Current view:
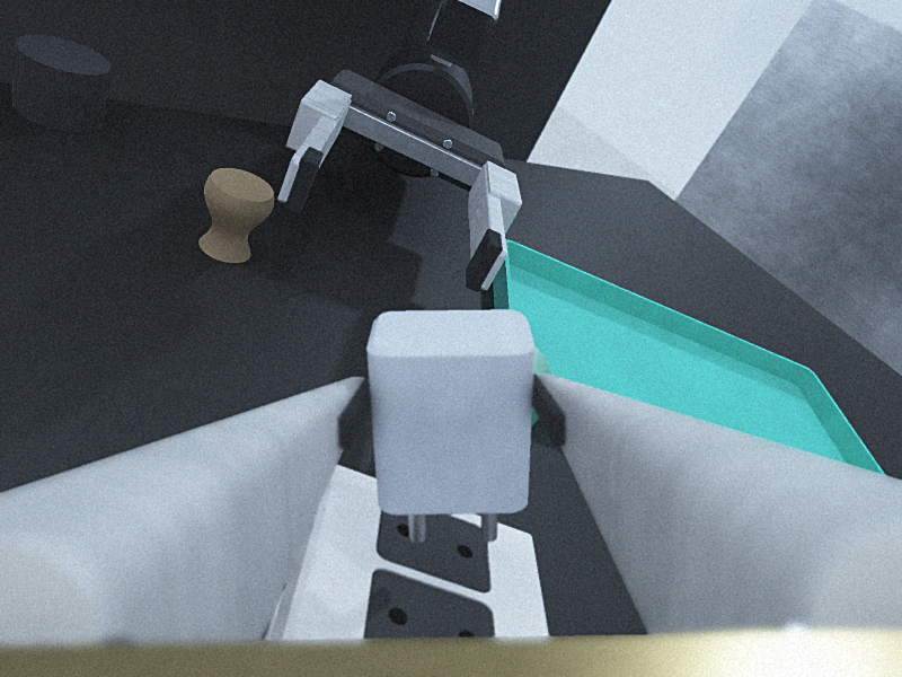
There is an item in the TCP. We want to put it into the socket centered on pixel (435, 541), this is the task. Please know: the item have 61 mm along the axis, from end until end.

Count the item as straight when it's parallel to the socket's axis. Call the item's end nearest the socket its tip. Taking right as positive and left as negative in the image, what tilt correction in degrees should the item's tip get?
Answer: -24°

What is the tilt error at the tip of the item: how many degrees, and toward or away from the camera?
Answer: 9° away from the camera

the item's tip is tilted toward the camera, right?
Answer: no

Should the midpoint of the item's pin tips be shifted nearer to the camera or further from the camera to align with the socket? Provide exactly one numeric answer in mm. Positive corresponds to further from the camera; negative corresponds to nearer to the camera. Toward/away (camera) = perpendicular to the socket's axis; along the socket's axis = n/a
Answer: 12.4

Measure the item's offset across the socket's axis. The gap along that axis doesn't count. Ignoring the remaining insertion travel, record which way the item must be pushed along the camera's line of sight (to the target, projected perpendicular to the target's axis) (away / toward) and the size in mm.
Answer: Away, 12.4 mm
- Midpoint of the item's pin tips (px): (453, 538)
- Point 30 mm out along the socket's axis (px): (479, 462)
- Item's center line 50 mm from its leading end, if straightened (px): (540, 387)
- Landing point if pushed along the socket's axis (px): (432, 573)
